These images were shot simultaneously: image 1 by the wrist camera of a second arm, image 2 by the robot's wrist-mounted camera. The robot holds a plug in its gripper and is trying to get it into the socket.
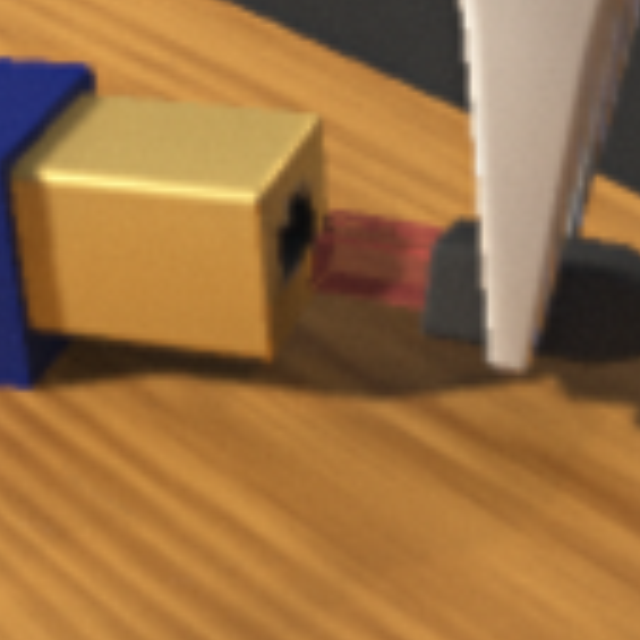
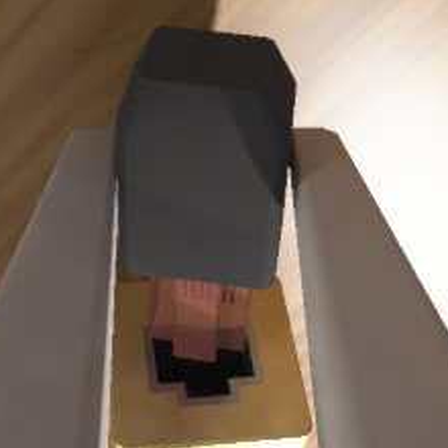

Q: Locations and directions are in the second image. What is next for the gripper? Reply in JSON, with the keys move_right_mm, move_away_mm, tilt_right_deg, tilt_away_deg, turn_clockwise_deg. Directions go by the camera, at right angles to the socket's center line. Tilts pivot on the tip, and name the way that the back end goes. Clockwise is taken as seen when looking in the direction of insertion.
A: {"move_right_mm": 0.9, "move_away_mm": -2.3, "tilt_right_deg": 4, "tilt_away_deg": -4, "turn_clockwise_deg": -17}
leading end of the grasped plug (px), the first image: [322, 254]
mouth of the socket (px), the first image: [297, 235]
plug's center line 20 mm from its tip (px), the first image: [478, 280]
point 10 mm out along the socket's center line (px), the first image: [373, 243]
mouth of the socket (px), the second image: [202, 354]
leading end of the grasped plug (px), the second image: [200, 323]
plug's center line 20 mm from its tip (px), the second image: [204, 213]
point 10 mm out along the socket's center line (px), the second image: [210, 310]
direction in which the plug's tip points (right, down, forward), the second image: [-0.02, 0.78, 0.63]
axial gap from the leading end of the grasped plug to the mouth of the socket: 3.1 mm
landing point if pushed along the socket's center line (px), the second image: [198, 337]
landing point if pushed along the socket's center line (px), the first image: [299, 252]

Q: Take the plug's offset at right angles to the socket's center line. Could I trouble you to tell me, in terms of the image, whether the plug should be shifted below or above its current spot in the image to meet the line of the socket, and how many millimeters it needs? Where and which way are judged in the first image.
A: Above, 2.1 mm

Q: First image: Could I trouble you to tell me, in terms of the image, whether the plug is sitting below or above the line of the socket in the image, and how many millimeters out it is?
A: Below, 2.1 mm

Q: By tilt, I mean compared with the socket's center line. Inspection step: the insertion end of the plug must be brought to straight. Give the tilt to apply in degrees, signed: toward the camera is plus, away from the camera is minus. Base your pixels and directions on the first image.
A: -5°

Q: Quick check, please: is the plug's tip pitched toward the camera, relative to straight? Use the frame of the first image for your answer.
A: Yes

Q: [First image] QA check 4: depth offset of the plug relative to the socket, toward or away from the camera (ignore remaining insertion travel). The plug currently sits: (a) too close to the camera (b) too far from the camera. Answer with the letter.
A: b

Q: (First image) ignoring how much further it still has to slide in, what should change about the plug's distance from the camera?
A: make it closer
